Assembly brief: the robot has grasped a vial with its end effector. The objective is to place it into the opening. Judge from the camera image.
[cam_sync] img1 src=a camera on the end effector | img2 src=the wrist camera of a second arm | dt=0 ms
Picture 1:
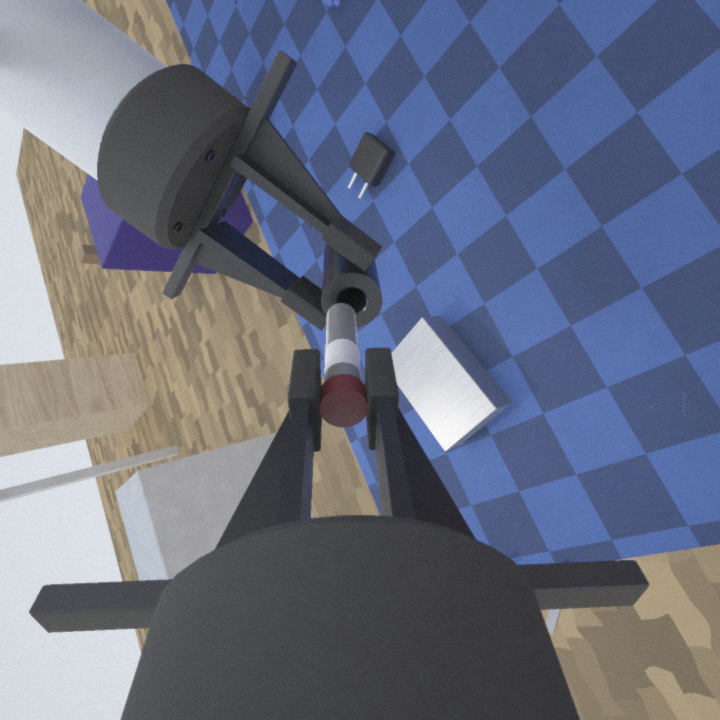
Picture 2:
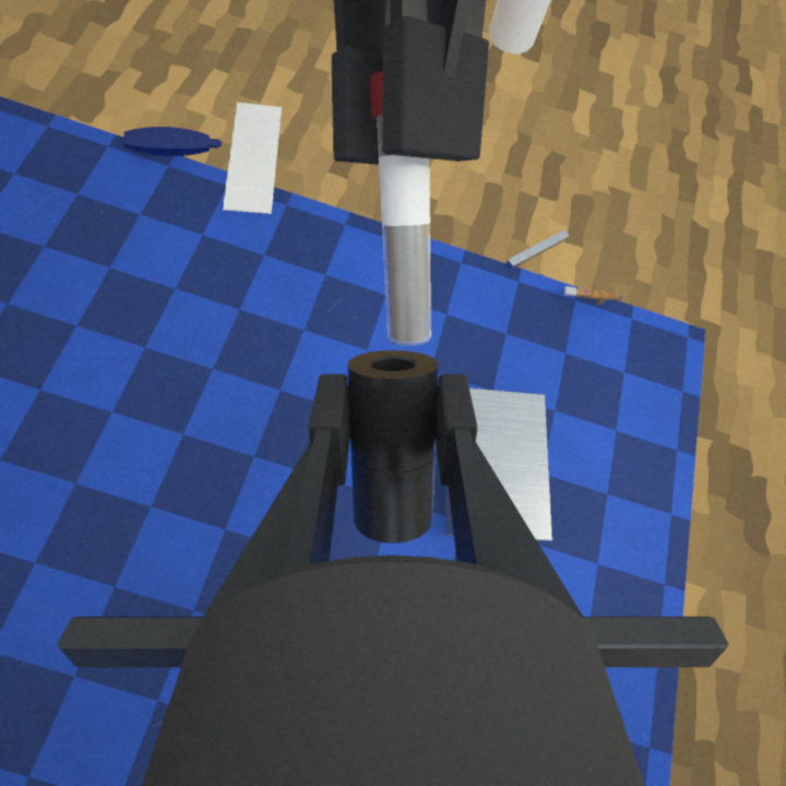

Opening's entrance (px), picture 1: [351, 301]
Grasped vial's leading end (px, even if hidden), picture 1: [341, 315]
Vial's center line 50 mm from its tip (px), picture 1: [343, 379]
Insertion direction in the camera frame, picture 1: [-0.05, -0.57, 0.82]
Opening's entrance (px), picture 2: [392, 363]
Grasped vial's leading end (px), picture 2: [409, 340]
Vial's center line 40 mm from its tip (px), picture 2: [405, 193]
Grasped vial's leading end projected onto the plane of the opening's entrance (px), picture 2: [409, 366]
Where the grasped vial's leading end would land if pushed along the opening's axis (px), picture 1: [341, 306]

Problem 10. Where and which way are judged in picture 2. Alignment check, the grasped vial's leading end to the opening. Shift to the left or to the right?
Left

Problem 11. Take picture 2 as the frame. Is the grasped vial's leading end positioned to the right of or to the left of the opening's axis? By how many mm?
Right, 5 mm

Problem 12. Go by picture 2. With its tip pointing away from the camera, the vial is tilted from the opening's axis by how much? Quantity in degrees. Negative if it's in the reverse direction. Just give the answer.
2

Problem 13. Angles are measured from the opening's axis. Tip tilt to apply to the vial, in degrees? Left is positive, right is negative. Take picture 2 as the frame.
+2°

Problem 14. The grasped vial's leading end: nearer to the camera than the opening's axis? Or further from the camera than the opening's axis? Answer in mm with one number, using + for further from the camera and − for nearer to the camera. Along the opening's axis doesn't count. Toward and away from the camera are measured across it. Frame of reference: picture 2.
-3

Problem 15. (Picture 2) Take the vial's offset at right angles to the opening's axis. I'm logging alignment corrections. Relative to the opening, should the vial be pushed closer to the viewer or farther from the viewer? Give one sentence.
It should be pushed farther from the viewer.

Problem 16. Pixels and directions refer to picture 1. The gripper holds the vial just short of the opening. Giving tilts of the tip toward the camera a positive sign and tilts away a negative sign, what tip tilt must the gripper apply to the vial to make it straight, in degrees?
+3°
